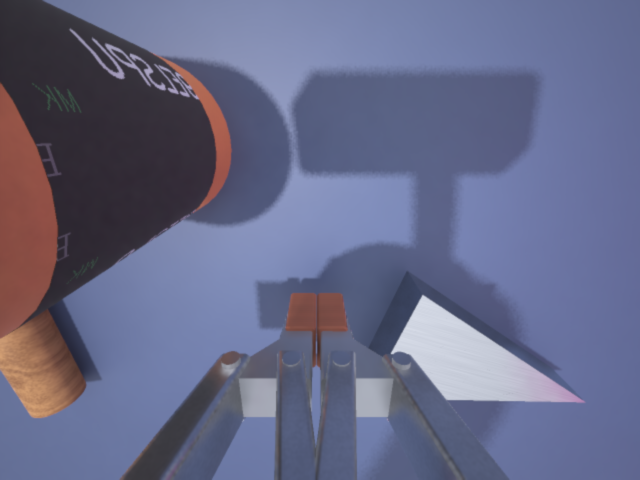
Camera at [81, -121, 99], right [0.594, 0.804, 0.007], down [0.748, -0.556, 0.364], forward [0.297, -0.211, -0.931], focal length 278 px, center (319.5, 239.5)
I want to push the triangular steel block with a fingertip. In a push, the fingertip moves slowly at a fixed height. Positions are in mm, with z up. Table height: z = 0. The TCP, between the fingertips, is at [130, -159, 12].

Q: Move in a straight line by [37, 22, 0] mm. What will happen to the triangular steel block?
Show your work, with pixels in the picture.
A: The push goes from [316, 311] to [418, 345].
In the picture, it goes mostly right.
The center of mass is at [450, 351]. Projected to the push's height, it's at [453, 357].
The push's line passes through the center of mass.
Pushing right, through the center of mass, slides it with almost no turn.
Answer: It slides along with almost no turn.

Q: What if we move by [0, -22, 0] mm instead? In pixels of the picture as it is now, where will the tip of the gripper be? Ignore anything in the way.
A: [271, 339]
